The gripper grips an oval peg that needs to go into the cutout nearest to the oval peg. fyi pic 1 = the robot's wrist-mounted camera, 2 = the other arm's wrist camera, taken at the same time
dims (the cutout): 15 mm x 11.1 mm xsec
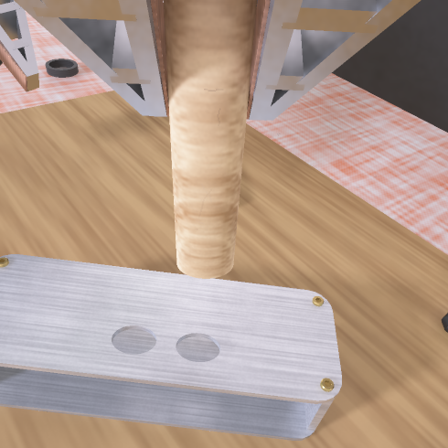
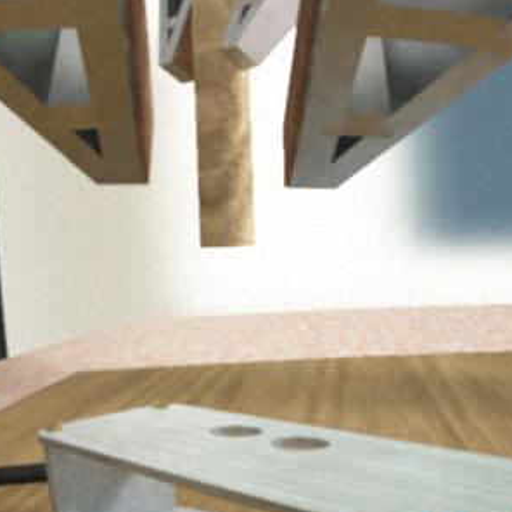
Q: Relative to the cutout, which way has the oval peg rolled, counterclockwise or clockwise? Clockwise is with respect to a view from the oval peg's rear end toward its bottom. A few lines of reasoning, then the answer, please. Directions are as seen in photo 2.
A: Across its bottom, its midline runs from (210, 248) to (244, 246)
Matched to the cutout, that would run from (208, 248) to (245, 246)
So it's rolled about 6° counterclockwise
So: Counterclockwise

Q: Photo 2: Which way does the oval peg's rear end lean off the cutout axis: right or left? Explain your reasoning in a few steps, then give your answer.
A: Bottom at (227, 247)
50 mm back along its center line: (220, 33)
If it were straight, that would be at (213, 35)
The difference has a component of 6.8 px right
At about 4.39 px/mm, that's 6.8 / 4.39 = 1.5 mm
Its rear end leans asin(1.5 / 50) = 2° that way, so its bottom points left
So: Right

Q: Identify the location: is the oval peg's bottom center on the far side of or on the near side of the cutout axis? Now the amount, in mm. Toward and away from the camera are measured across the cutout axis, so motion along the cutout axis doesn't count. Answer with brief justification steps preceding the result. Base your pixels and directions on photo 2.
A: Photo 2: bottom at (227, 247), cutout at (235, 431)
Photo 1: bottom at (205, 263), cutout at (198, 347)
Let g be the gap along the axis, d the offset away from photo 2's camera, and s the offset to the right in photo 2
s ≈ 1.1 mm
In photo 2 it looks 41.7 mm out along the axis: 0.98 g + 0.21 d = 41.7
In photo 1 it looks -0.1 mm across the axis (right is positive): 0.75 d - 0.67 s = -0.1
Solving: g = 42.4 mm, d = 0.8 mm
So: 0.8 mm to the far side

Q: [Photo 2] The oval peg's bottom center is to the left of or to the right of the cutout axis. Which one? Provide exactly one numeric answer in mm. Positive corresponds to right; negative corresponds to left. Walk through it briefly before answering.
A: Bottom at (227, 247), cutout at (235, 431)
Gap along the axis ≈ 42.5 mm
Pushed straight in, it lands at (240, 430)
Its miss has a component of 4.6 px right
Scale that way ≈ 4.27 px/mm
Offset = 4.6 / 4.27 = 1.1 mm
So: 1.1

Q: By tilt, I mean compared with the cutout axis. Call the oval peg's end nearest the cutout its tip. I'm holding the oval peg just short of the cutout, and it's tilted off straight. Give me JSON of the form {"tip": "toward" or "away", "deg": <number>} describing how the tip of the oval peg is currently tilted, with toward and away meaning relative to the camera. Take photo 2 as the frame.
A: {"tip": "away", "deg": 2}

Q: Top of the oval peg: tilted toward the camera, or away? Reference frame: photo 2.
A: Toward

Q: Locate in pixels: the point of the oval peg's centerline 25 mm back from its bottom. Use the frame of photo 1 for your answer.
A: (206, 183)

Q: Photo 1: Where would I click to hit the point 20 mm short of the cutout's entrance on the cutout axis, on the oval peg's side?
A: (201, 311)

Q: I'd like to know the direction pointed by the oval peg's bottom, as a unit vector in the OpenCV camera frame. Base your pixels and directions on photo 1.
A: [-0.05, 0.72, 0.69]

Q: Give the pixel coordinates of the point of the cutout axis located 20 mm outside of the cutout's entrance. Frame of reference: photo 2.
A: (229, 345)

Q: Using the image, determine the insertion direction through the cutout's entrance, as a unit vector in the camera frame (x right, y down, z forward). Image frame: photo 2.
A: [0.06, 0.97, 0.22]

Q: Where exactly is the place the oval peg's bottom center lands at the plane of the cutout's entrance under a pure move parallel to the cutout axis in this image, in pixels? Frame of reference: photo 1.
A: (197, 350)

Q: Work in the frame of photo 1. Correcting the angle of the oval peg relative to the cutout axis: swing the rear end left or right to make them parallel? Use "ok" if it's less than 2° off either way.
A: Right
